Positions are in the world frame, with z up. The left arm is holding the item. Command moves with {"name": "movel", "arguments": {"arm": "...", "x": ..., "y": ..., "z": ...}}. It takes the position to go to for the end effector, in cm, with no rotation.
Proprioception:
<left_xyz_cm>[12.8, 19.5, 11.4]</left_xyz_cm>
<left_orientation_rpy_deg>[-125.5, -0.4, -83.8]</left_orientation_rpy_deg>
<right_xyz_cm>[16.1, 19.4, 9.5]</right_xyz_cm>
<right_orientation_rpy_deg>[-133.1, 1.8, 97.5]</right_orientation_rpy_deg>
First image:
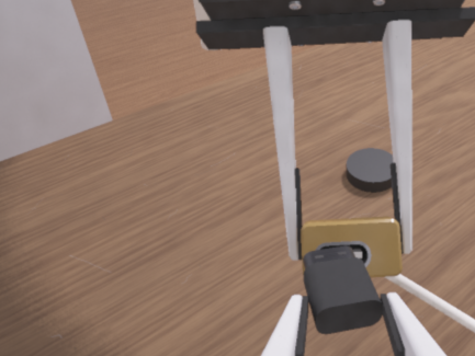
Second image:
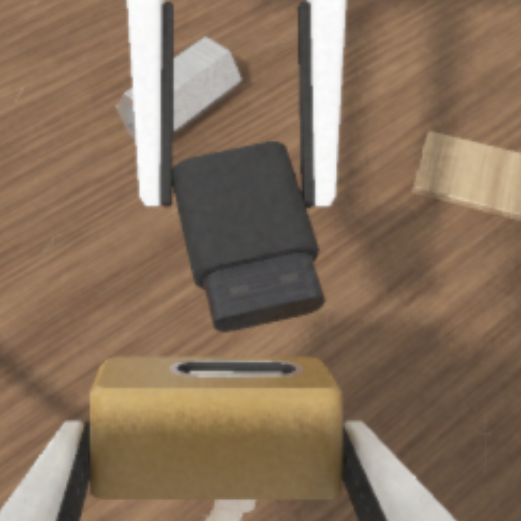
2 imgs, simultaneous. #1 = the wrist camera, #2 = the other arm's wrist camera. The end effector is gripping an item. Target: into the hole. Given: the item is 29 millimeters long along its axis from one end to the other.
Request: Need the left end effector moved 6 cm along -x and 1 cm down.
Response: {"name": "movel", "arguments": {"arm": "left", "x": 6.8, "y": 19.5, "z": 10.4}}
